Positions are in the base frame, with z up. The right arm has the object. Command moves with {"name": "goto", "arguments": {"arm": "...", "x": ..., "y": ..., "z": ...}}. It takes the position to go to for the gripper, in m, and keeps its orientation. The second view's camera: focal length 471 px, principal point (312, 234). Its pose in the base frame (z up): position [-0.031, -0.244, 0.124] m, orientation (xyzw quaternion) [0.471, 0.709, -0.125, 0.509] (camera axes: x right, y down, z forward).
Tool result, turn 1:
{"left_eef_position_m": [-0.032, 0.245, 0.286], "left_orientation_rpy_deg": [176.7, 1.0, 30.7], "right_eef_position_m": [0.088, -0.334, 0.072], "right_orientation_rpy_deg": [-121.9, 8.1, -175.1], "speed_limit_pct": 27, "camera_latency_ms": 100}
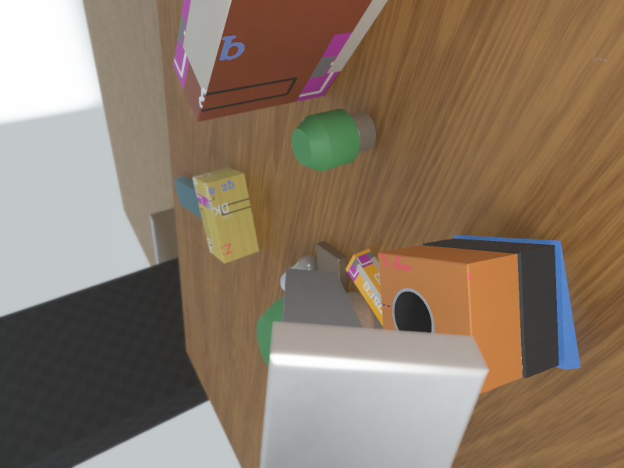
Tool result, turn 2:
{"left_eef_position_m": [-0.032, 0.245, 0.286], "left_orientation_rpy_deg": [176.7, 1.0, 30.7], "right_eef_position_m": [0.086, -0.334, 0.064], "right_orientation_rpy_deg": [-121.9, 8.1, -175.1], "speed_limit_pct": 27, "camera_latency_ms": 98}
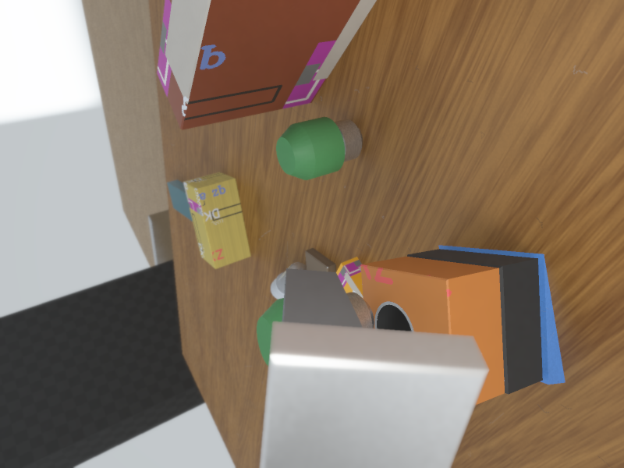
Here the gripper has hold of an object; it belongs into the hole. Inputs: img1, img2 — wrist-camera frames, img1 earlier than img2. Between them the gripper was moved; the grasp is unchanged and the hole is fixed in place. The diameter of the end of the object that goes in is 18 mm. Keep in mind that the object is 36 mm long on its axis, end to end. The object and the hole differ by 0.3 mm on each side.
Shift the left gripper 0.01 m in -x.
{"name": "goto", "arguments": {"arm": "left", "x": -0.042, "y": 0.245, "z": 0.286}}
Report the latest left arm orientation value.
[176.7, 1.0, 30.7]
